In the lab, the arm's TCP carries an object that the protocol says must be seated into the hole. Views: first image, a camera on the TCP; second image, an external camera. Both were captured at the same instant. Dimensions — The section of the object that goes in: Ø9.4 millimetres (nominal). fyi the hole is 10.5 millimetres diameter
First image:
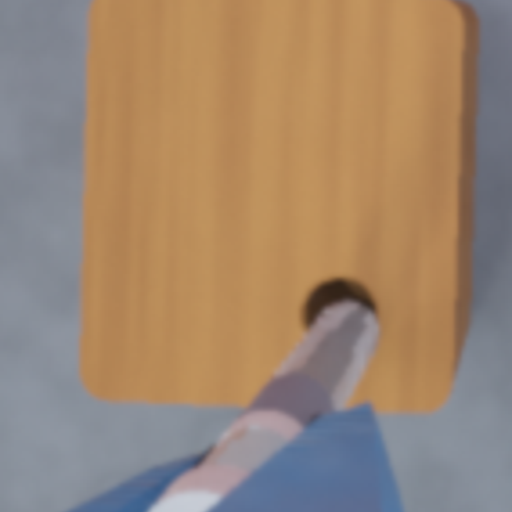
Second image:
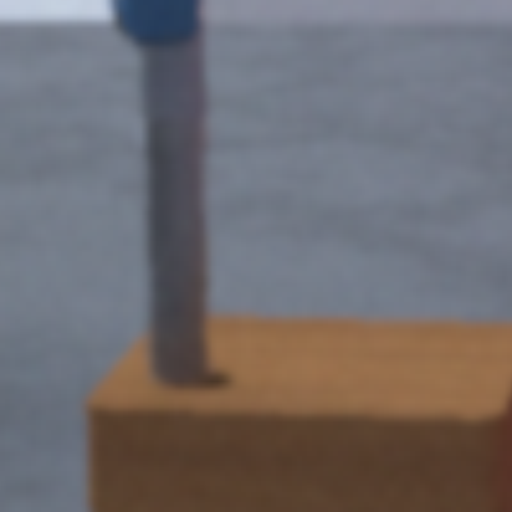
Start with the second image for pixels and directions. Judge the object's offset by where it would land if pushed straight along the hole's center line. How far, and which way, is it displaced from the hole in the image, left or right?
3 mm left
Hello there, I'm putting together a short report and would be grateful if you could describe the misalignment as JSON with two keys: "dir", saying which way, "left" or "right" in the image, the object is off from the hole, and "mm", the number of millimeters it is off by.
{"dir": "left", "mm": 3}
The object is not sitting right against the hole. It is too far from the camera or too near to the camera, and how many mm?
Too near to the camera, by 1 mm.
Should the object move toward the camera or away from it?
away
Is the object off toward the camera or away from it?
toward
